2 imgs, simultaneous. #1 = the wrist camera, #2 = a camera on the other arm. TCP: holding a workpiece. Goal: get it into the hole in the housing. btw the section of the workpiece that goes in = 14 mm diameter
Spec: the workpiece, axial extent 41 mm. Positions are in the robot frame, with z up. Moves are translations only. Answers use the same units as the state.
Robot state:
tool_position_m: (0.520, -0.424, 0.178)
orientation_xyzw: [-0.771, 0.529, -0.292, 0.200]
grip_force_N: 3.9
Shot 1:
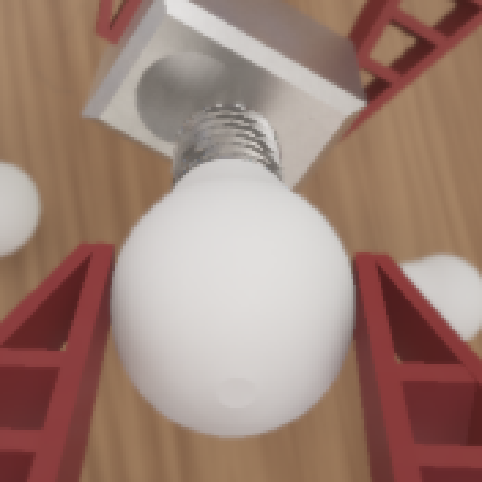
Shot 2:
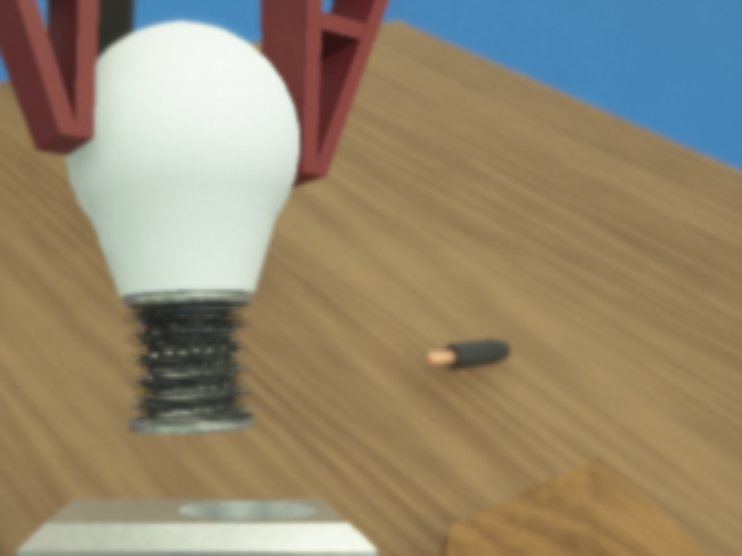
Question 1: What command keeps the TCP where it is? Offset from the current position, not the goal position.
(0.000, 0.000, 0.000)
